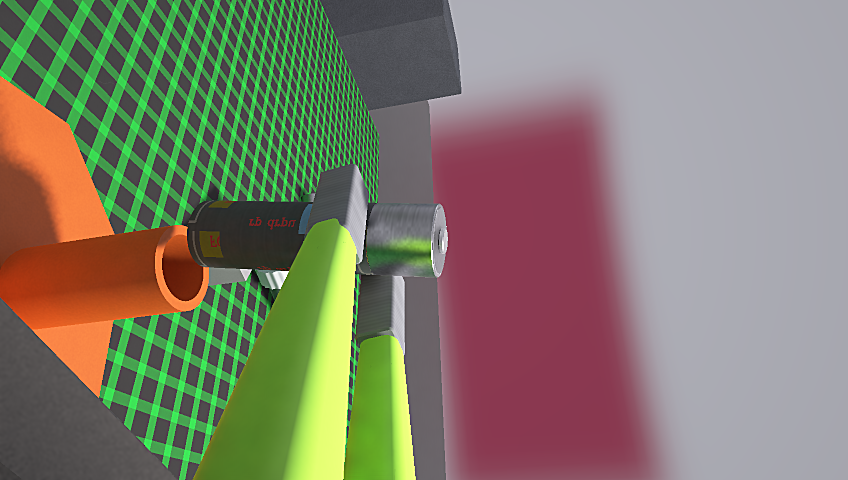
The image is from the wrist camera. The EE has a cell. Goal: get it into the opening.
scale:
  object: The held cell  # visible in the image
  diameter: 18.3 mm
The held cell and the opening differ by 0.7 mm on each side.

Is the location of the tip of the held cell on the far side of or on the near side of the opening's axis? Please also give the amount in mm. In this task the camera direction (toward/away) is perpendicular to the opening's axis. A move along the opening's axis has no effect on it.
Near side, 8 mm
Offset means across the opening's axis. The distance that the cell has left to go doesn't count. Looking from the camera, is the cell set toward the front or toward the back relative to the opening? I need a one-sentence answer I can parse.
It is set toward the front.
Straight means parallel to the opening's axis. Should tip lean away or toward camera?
toward
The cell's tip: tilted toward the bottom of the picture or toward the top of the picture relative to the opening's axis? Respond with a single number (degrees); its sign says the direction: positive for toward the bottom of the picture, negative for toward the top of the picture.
-9
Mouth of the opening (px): (184, 267)
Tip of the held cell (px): (207, 233)
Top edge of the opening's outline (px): (179, 234)
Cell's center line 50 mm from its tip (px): (382, 239)
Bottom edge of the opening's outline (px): (188, 300)
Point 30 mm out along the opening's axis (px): (279, 254)
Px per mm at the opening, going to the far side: 2.1
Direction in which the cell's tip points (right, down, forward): [-0.98, -0.02, 0.22]
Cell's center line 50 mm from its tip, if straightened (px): (383, 207)
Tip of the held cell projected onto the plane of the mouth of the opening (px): (161, 240)
